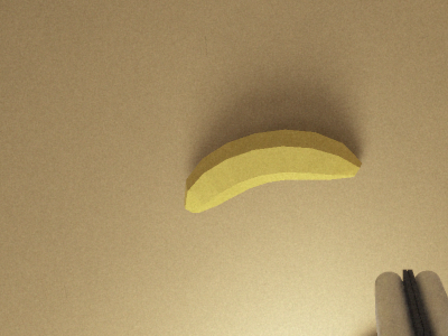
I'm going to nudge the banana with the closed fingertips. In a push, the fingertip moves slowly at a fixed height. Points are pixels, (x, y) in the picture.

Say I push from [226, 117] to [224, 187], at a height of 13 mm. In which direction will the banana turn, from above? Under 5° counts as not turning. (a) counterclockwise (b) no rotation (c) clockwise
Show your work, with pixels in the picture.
In the picture, it goes mostly down.
The center of mass is at [264, 165].
The push's line passes left of the center of mass.
Pushing down, left of the center of mass, turns it counterclockwise.
Answer: a
